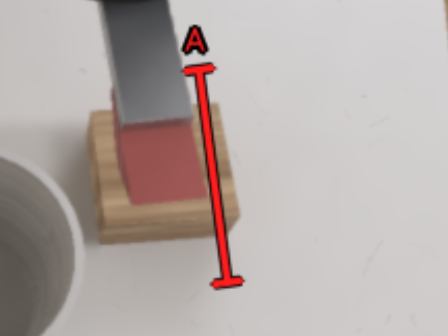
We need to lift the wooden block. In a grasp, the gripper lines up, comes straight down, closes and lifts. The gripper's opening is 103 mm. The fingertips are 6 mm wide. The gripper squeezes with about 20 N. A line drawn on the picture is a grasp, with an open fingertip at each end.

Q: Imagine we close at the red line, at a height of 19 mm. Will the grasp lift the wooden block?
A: Yes.
